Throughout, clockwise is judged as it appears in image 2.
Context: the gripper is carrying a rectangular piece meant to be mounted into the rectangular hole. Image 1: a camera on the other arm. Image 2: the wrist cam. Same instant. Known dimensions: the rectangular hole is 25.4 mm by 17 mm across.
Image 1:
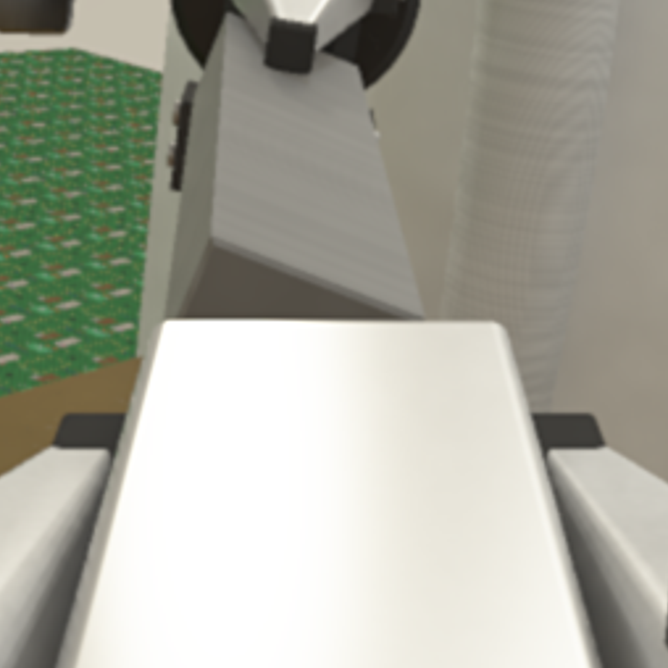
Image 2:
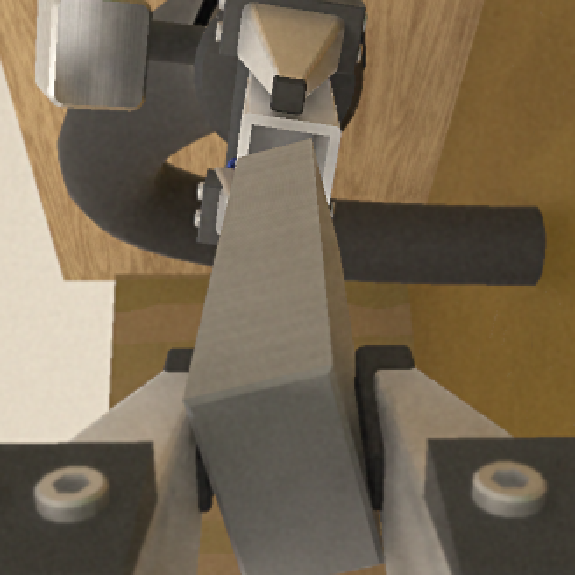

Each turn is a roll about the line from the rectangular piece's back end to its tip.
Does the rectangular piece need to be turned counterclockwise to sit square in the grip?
no

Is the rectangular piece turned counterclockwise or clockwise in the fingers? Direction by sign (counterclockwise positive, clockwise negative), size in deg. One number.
+14
